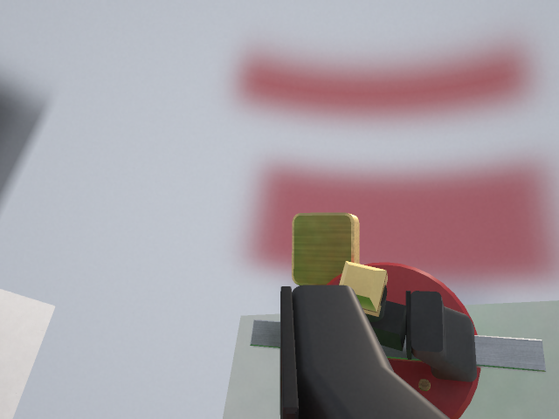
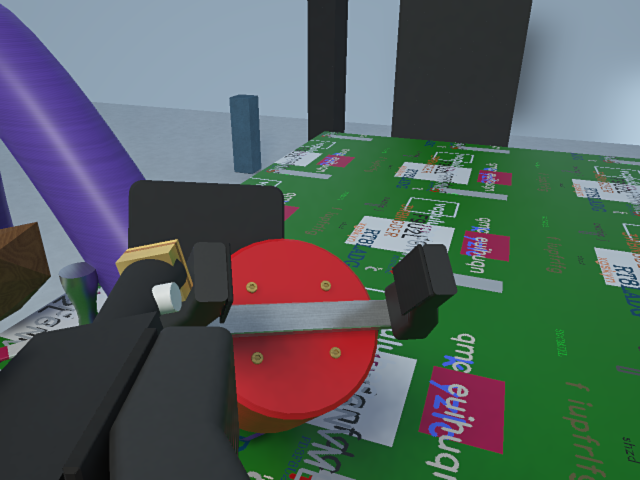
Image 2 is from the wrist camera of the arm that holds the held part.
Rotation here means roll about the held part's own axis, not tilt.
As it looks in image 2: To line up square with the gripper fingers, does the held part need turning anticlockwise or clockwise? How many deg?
12 deg clockwise
